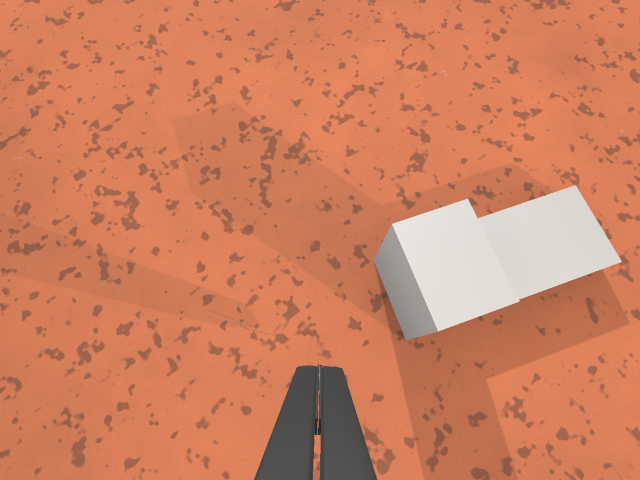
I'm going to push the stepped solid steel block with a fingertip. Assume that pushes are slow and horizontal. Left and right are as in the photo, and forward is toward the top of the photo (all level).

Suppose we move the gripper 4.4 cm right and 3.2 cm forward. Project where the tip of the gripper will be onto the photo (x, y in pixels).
(439, 279)

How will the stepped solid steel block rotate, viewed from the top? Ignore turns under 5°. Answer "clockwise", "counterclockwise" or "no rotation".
no rotation
